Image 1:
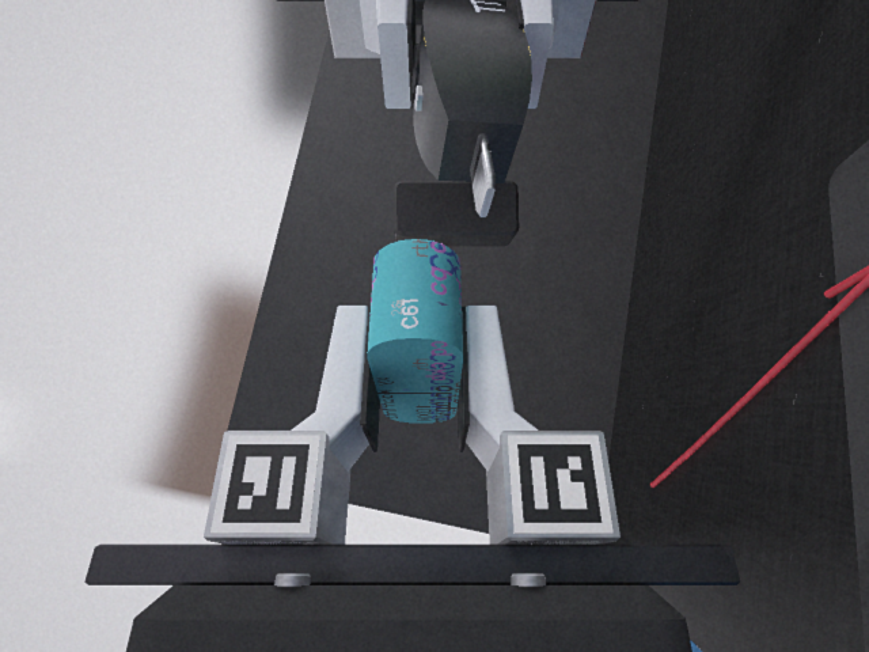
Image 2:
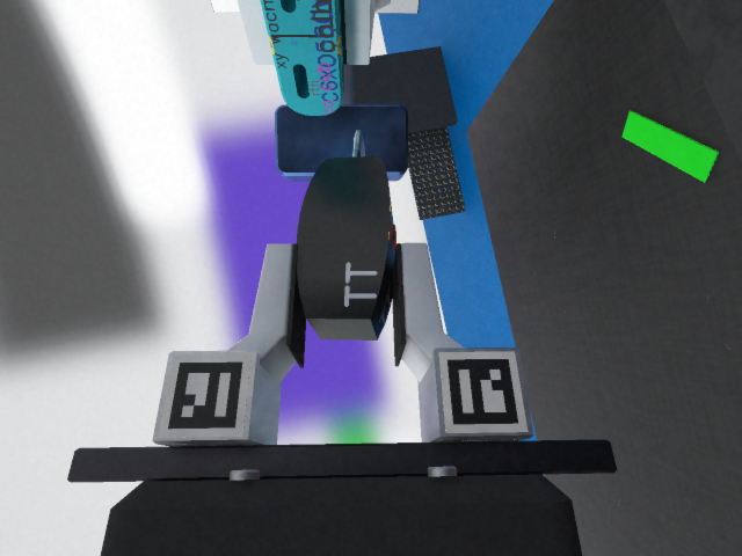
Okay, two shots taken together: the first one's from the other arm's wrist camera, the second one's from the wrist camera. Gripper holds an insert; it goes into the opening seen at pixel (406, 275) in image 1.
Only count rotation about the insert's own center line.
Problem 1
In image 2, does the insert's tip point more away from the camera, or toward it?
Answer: away
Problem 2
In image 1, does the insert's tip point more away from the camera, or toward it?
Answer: toward
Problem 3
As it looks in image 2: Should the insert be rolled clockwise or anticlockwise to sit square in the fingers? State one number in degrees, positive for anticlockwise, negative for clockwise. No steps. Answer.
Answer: -7
